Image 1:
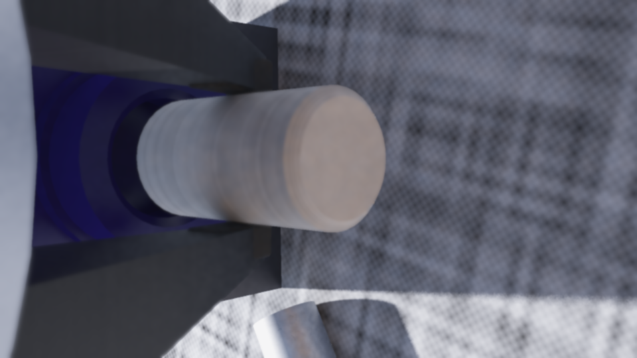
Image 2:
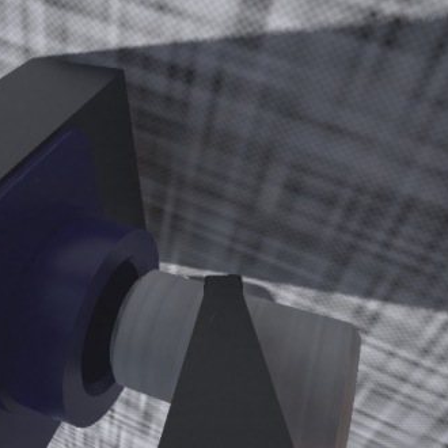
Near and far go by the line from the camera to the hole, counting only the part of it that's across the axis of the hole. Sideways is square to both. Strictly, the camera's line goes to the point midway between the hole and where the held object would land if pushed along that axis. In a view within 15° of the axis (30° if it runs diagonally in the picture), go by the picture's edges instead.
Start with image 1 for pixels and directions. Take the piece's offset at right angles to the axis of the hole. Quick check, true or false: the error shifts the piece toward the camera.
False
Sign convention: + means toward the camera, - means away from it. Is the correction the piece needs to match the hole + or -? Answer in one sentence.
The correction is +.
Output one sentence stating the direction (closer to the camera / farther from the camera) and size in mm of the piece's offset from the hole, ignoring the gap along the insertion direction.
The piece is 1.0 mm farther from the camera.
